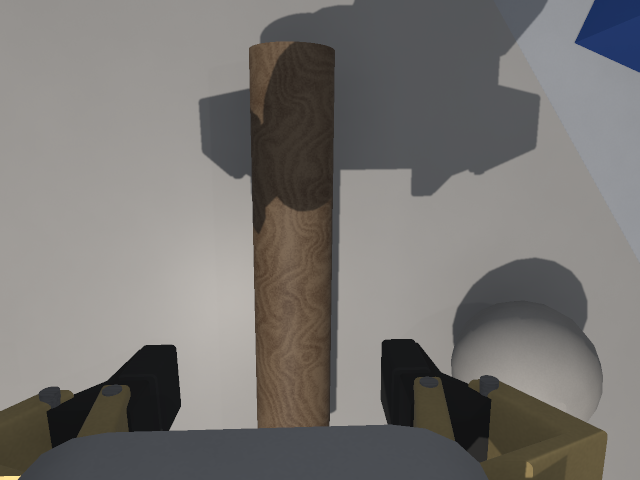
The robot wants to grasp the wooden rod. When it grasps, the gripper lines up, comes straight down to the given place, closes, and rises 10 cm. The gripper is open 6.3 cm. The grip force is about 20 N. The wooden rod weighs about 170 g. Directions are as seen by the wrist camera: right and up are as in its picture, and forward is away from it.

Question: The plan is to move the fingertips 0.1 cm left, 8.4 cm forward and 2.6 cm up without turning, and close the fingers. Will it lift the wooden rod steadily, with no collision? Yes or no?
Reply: No

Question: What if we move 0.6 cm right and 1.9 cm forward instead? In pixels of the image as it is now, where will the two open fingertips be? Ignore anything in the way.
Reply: (212, 360) and (390, 356)

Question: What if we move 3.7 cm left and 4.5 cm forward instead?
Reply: (123, 343) and (277, 340)

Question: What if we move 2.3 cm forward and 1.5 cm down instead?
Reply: (198, 398) and (372, 393)

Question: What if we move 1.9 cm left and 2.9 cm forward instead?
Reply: (152, 353) and (319, 349)

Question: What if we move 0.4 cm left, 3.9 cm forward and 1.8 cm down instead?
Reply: (198, 392) and (356, 388)

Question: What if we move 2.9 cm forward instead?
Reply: (202, 353) and (370, 349)

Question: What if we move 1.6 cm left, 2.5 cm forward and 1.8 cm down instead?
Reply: (158, 405) and (329, 400)

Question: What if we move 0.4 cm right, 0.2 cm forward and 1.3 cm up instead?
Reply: (193, 333) and (391, 328)
